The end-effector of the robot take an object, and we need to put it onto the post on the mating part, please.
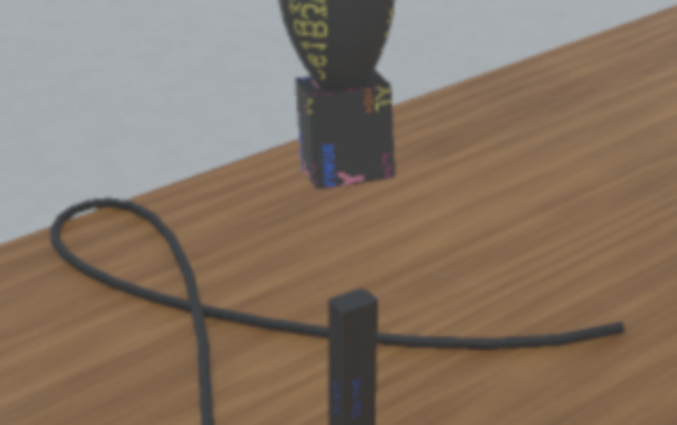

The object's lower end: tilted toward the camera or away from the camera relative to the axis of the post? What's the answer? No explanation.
toward
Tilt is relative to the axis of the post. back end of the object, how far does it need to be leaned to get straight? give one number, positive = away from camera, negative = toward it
-5°
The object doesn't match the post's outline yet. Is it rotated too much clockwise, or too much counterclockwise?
It's rotated too much clockwise.
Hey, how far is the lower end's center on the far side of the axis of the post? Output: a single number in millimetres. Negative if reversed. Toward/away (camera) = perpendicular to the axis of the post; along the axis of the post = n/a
-2
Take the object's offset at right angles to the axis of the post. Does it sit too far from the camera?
No.
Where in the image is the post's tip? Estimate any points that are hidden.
(352, 299)
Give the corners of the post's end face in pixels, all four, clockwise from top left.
(325, 299), (362, 286), (380, 299), (342, 312)
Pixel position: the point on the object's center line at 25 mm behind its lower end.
(339, 38)
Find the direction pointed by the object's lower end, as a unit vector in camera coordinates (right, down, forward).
[0.07, 0.93, 0.37]
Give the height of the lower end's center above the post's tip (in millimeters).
27 mm
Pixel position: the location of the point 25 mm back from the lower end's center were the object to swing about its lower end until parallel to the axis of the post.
(348, 42)
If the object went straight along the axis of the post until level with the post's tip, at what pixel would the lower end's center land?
(347, 304)
